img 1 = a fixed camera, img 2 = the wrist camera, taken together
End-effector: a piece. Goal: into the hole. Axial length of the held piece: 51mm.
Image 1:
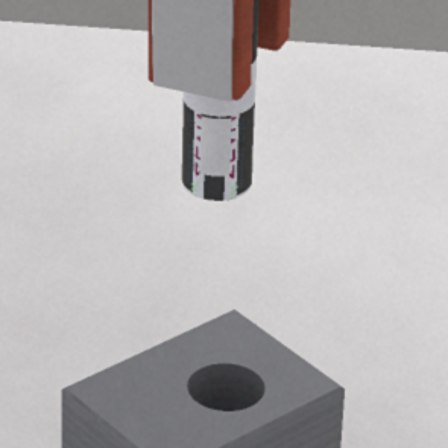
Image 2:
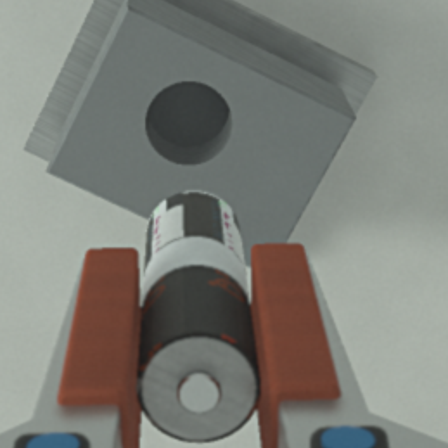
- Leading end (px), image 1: [216, 183]
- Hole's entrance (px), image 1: [226, 387]
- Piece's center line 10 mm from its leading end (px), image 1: [218, 140]
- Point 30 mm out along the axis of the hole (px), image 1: [230, 271]
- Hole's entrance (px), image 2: [188, 123]
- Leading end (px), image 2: [193, 234]
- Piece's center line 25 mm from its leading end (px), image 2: [195, 300]
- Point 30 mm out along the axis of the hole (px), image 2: [189, 170]
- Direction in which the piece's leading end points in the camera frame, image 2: [0.01, -0.31, 0.95]
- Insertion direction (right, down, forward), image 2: [0.01, -0.31, 0.95]
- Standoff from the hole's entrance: 50.9 mm
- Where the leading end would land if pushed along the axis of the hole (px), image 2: [190, 141]
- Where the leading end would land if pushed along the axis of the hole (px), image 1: [209, 383]
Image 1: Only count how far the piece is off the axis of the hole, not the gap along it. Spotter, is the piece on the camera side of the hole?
No
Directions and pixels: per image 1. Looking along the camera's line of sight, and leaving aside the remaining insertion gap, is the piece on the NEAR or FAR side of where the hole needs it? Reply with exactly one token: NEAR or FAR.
FAR
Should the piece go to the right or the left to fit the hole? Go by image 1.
It should go to the right.
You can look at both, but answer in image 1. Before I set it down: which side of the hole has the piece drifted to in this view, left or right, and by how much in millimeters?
Left, 3.5 millimeters
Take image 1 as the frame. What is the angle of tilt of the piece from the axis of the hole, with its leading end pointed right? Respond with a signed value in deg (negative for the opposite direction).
0
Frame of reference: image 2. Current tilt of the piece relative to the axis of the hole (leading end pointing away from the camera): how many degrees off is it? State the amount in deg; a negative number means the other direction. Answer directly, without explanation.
0
